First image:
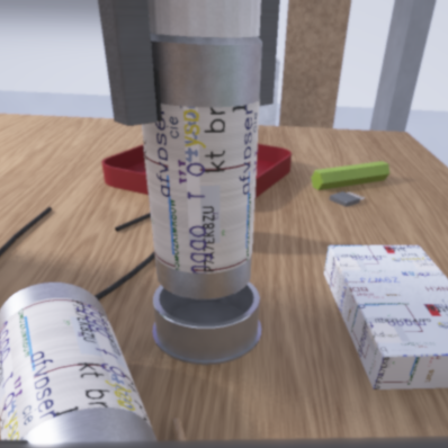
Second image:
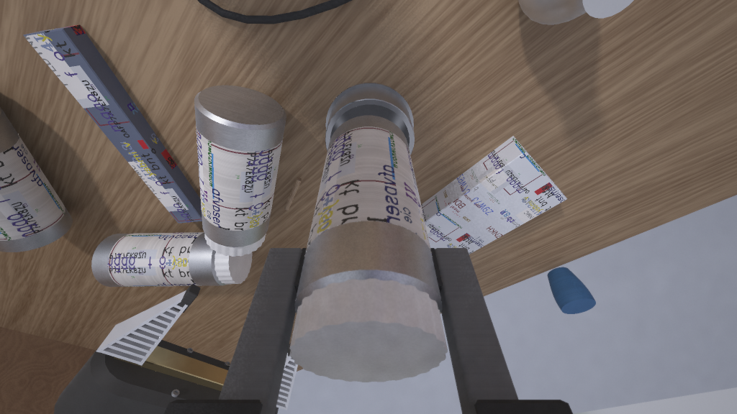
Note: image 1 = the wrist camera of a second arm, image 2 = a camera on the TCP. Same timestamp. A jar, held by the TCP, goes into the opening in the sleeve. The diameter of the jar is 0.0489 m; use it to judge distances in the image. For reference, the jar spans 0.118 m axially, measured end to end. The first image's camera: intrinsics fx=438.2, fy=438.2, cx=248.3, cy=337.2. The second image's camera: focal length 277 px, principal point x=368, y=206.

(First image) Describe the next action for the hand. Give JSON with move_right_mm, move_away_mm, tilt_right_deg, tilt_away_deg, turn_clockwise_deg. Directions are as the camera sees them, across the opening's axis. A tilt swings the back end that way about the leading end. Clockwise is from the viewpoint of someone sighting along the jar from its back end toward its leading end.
{"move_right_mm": 1.1, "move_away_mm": 0.0, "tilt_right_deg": 0, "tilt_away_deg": 0, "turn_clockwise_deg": 0}
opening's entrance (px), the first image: x=206, y=296
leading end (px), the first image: x=204, y=277
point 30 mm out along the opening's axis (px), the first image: x=205, y=245
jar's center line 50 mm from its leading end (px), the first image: x=202, y=181
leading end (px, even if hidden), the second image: x=368, y=152
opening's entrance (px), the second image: x=369, y=143
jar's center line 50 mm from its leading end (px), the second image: x=368, y=205
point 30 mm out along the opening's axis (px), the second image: x=370, y=169
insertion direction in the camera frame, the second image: [0.00, -0.67, 0.75]
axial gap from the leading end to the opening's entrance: 11.9 mm
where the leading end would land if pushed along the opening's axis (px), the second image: x=368, y=142
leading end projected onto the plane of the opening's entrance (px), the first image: x=204, y=296
